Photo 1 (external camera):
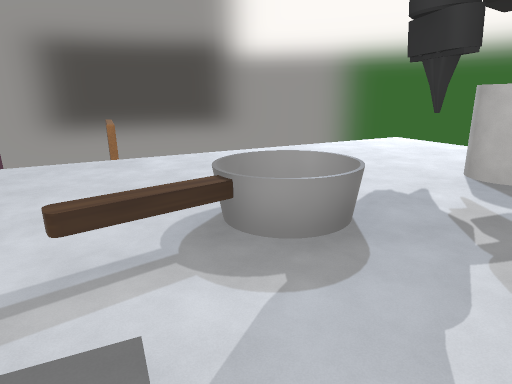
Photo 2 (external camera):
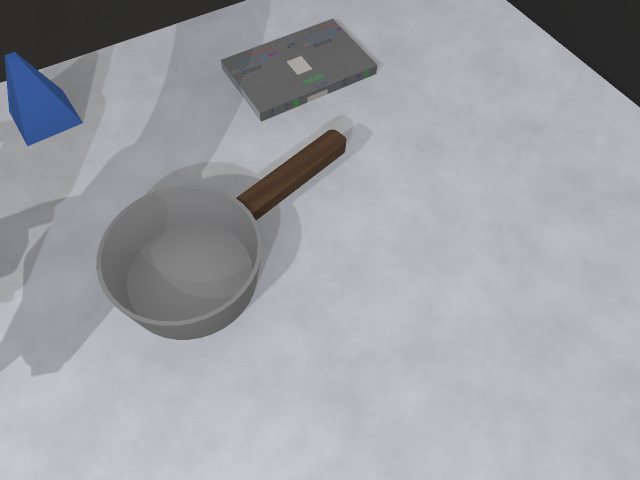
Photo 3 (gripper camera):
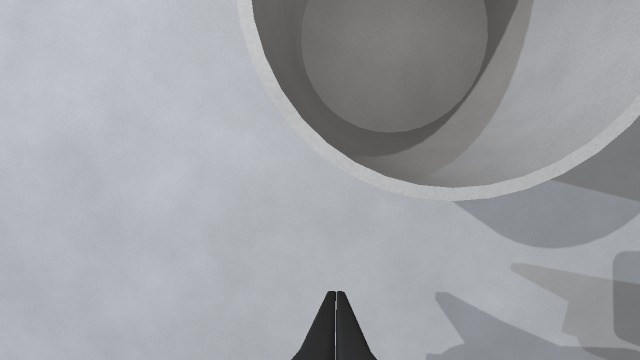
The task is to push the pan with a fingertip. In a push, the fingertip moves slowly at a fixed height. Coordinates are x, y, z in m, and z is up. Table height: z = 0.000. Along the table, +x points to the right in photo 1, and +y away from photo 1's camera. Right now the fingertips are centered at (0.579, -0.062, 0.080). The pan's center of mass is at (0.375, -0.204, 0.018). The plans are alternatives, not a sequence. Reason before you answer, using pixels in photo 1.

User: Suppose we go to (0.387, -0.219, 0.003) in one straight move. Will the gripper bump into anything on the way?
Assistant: Path of the gripper's tip: (437, 112) to (293, 218)
Height above the table: 0.080 m to 0.003 m
After 0.177 m, a finger hits the pan at (348, 156).
Answer: Yes

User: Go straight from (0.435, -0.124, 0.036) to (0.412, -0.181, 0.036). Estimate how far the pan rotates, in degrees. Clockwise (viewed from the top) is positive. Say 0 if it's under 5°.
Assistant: Center of mass: (278, 196)
Path: (328, 158) to (317, 169)
Looking along the push, its line passes 0.026 m left of the center of mass.
Pushing on the left turns it clockwise.
Answer: 12

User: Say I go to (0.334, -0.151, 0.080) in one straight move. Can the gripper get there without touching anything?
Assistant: Path of the gripper's tip: (437, 112) to (233, 121)
Height above the table: 0.080 m to 0.080 m
Nothing is in the way.
Answer: Yes.

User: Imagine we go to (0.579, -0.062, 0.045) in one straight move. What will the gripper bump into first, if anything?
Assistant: Path of the gripper's tip: (437, 112) to (433, 141)
Height above the table: 0.080 m to 0.045 m
Nothing is in the way.
Answer: Nothing

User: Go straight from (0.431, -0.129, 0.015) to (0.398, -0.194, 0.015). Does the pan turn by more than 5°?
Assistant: Center of mass: (278, 196)
Path: (325, 179) to (303, 196)
Looking along the push, its line passes 0.016 m left of the center of mass.
Pushing on the left turns it clockwise.
Answer: Yes
